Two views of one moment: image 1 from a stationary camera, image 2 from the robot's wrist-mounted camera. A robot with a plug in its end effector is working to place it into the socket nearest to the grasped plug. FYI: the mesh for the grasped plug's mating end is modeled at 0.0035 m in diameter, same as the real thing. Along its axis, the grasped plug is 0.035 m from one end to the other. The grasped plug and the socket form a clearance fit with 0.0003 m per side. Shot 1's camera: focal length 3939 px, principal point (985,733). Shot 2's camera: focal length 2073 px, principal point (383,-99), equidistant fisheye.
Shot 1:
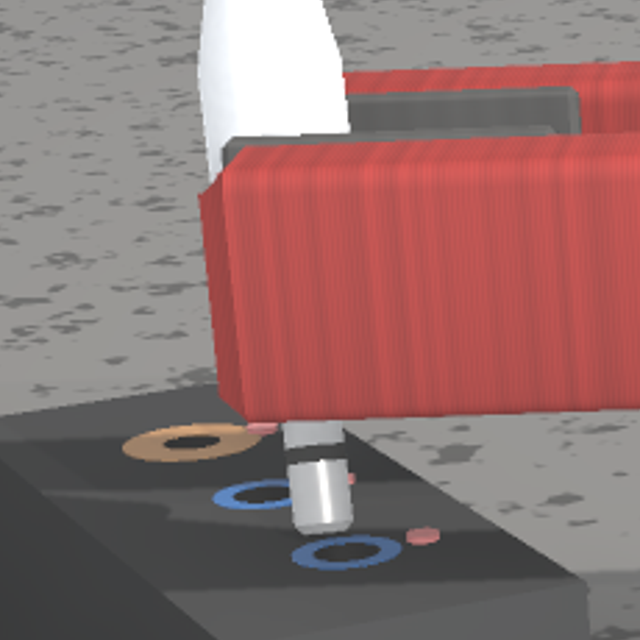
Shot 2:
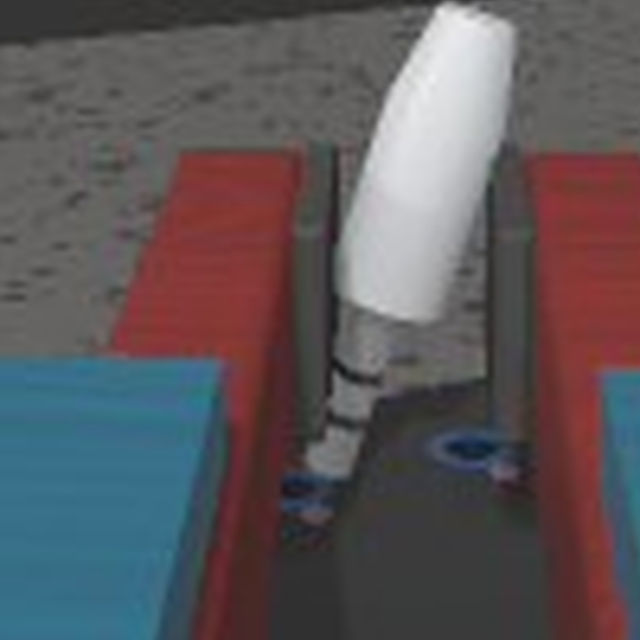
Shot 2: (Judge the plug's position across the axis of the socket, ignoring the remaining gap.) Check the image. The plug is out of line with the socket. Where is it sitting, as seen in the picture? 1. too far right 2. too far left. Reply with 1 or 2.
1
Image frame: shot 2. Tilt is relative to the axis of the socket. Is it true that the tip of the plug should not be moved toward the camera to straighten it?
Yes
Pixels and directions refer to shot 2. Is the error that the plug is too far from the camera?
Yes
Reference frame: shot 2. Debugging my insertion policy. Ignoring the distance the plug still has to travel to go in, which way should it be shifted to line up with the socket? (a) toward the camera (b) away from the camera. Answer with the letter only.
a
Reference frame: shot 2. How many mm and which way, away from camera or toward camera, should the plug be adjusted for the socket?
1.5 mm toward the camera.
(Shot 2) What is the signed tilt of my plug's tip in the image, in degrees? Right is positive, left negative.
-18°
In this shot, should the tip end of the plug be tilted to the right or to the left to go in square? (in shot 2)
It should be tilted to the right.
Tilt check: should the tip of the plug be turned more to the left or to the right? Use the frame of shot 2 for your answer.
right
